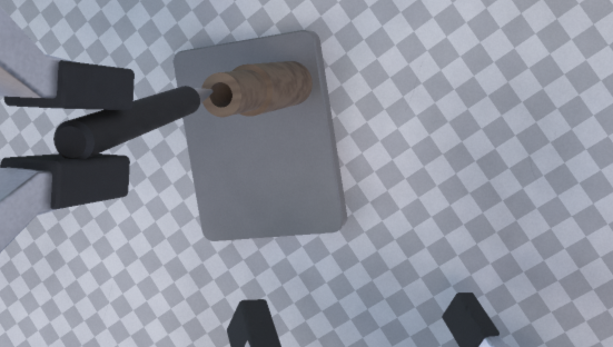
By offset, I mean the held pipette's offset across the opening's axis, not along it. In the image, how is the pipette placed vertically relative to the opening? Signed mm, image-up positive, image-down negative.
+1.6 mm

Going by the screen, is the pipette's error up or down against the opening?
The error is up on the screen.

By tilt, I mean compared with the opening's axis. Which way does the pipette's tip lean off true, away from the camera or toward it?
Away

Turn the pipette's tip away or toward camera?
toward

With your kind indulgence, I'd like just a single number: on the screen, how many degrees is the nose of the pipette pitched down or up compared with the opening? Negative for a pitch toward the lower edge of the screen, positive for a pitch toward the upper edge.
+4.4°
